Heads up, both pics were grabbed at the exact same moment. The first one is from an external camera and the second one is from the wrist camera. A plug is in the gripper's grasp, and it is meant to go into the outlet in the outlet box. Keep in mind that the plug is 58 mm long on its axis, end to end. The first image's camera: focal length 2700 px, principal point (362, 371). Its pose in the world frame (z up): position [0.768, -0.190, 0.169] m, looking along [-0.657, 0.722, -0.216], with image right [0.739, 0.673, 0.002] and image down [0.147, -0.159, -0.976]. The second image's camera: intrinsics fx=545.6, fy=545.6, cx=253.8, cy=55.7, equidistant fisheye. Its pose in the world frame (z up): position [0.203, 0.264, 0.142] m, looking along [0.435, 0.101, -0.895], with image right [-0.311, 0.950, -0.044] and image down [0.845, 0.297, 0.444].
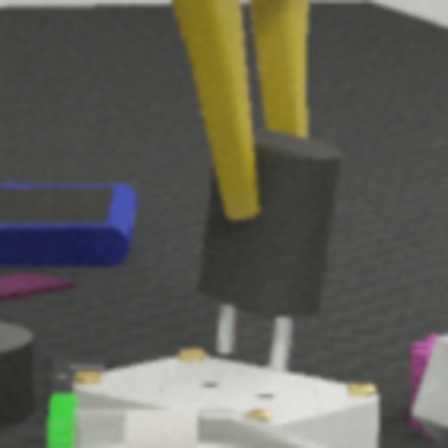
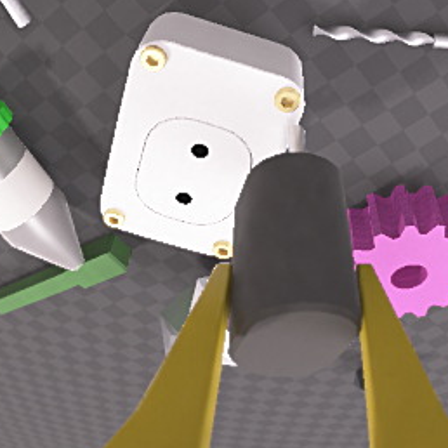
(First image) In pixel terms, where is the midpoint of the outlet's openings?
(237, 390)

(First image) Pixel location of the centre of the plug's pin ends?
(251, 360)

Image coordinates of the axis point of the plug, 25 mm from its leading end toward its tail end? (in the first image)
(263, 266)

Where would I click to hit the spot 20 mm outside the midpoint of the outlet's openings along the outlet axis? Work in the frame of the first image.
(237, 311)

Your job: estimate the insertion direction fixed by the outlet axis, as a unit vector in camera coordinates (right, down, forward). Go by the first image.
[0.00, 0.98, 0.22]

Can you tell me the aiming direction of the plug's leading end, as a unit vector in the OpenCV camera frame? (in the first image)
[-0.13, 0.96, 0.23]

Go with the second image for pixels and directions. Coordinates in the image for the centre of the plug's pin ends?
(284, 154)

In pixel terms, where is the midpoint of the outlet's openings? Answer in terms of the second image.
(191, 175)

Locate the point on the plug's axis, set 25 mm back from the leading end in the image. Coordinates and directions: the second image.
(288, 225)

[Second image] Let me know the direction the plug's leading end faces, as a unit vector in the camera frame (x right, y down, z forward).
[0.01, -0.56, 0.83]

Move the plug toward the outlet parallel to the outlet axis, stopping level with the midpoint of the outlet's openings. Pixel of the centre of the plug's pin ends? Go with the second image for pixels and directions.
(284, 151)

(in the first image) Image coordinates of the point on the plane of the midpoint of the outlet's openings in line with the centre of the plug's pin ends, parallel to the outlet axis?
(251, 366)

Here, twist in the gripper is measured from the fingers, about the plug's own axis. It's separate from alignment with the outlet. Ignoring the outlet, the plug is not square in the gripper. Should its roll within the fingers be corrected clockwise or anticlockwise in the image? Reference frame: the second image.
Anticlockwise

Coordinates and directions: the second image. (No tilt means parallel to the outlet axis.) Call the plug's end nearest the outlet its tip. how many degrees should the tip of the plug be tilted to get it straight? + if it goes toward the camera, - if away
-7°

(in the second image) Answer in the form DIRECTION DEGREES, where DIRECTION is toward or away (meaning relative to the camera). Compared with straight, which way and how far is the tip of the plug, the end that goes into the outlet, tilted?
toward 7

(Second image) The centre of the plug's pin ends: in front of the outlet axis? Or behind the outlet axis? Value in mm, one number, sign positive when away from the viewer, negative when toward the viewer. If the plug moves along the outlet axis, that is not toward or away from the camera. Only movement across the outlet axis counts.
-12

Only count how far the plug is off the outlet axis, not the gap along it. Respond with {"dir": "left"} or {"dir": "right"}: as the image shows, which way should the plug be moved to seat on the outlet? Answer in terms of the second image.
{"dir": "left"}

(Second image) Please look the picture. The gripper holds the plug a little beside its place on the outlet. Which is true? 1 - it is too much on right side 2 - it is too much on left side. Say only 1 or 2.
1

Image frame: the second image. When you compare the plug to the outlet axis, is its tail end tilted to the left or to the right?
Right

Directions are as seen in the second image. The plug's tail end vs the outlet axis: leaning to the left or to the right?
Right
